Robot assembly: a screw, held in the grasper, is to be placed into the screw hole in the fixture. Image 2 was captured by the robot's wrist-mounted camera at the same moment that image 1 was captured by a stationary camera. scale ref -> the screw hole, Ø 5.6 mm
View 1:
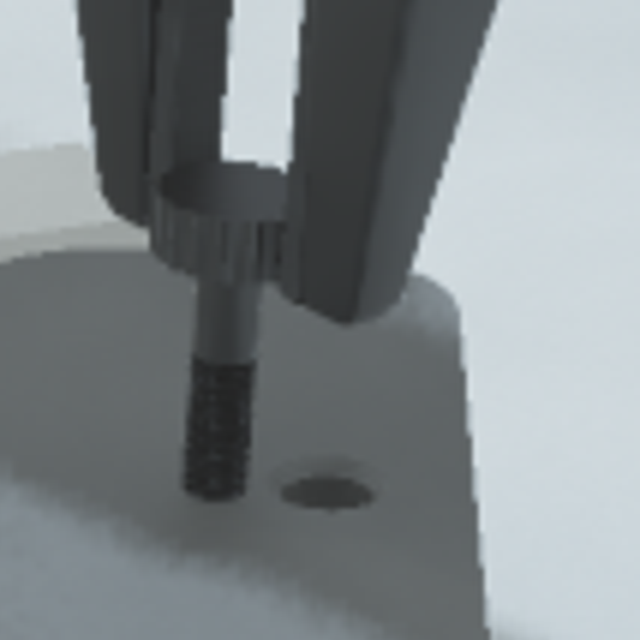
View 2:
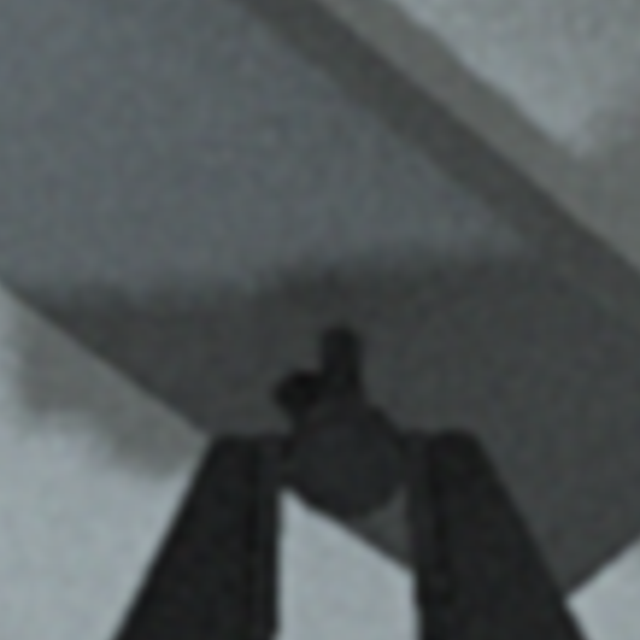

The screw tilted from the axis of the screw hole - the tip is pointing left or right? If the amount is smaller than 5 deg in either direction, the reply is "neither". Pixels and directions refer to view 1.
neither
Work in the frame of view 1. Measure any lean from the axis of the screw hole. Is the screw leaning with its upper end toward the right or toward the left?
Its upper end is leaning toward the right.
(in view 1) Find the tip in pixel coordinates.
[213, 489]
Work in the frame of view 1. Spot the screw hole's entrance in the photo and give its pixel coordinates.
[327, 483]
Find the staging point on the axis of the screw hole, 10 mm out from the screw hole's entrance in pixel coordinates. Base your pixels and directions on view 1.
[331, 326]
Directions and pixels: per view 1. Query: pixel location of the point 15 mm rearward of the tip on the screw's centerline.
[232, 252]
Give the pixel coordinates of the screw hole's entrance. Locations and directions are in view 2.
[304, 400]
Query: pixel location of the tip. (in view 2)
[341, 343]
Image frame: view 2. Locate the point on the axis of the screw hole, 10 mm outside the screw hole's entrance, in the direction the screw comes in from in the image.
[308, 464]
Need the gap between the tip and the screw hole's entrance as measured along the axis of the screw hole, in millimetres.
0.3 mm
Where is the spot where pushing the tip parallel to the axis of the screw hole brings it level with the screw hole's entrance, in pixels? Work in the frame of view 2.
[341, 341]
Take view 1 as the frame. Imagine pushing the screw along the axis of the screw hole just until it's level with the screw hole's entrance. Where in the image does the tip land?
[213, 493]
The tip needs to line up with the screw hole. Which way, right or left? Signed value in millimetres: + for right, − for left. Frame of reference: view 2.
-3.6
